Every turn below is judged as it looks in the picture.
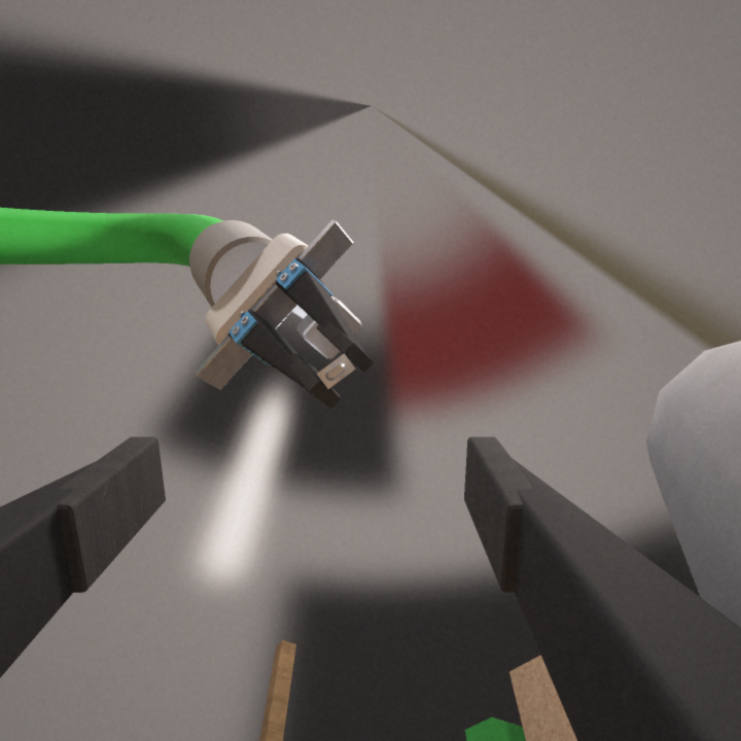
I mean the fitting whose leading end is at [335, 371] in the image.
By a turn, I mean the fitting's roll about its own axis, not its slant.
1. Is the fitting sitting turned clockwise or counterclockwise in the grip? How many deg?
11.2° clockwise
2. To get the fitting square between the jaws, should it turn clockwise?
no
